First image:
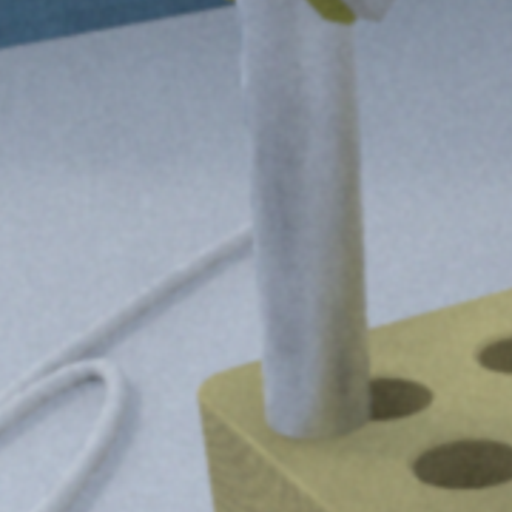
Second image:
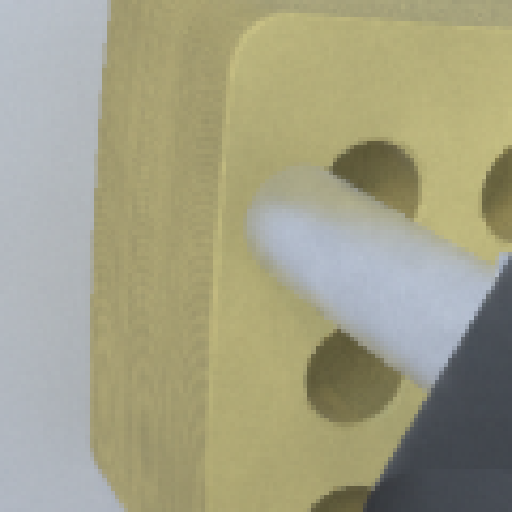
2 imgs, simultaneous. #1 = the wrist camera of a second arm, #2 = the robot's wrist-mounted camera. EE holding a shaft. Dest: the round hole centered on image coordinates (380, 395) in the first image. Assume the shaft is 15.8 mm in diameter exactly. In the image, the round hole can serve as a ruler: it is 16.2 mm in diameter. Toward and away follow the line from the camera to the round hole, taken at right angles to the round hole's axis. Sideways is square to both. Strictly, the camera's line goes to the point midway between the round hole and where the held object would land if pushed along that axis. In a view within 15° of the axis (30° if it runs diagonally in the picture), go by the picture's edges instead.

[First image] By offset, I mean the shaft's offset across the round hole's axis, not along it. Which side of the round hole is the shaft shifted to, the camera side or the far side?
The camera side, 7.4 mm.
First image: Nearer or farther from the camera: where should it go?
farther
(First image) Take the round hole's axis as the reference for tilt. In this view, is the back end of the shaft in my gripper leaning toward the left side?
No
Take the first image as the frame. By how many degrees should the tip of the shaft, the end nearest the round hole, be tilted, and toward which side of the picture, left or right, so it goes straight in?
2.8° to the right
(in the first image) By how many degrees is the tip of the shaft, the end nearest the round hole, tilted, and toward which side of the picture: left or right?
2.8° to the left
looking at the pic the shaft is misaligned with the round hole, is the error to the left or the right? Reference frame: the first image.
to the left
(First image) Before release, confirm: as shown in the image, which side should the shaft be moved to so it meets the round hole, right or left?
Right
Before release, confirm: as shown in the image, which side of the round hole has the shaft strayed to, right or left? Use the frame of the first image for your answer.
Left
